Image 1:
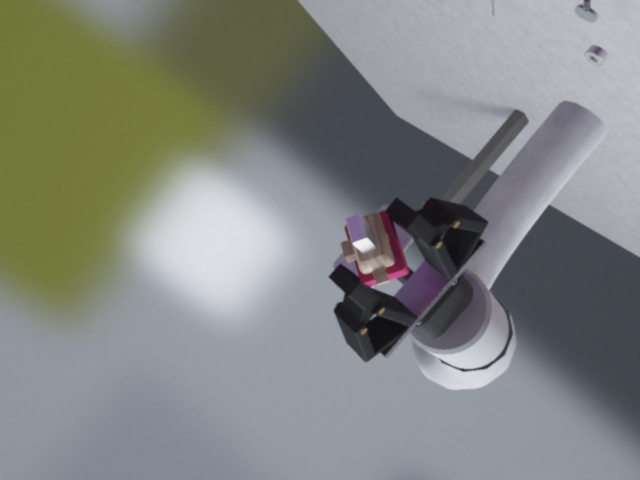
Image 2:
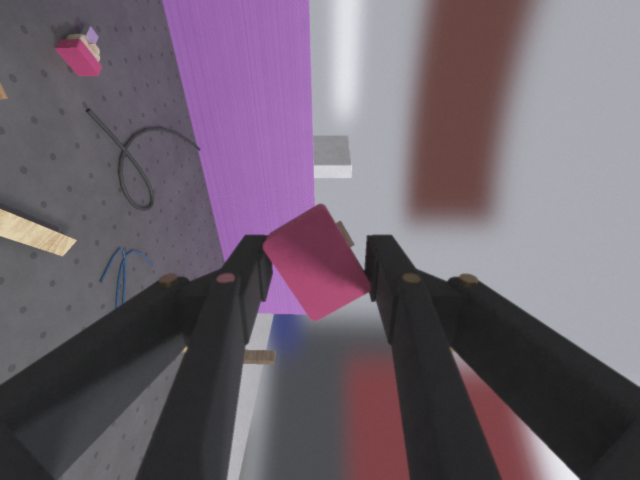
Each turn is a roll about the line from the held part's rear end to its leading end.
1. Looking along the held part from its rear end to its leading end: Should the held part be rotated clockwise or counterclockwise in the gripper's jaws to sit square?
clockwise

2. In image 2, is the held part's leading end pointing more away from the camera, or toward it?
away

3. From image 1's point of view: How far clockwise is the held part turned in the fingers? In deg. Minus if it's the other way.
31

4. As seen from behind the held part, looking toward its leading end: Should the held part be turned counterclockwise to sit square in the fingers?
no

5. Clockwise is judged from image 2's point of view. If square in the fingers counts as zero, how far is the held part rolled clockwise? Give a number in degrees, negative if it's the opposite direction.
-31
